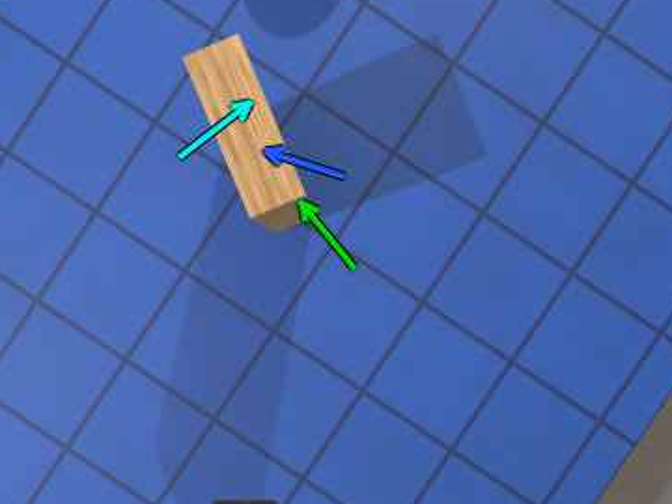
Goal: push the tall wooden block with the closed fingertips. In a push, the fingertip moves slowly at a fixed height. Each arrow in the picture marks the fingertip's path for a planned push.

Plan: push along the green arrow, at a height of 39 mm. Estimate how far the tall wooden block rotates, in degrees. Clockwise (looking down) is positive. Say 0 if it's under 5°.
0

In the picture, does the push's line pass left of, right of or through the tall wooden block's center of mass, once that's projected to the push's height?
Through it

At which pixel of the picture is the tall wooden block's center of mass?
[260, 152]

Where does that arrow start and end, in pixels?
From [353, 267] to [301, 203]
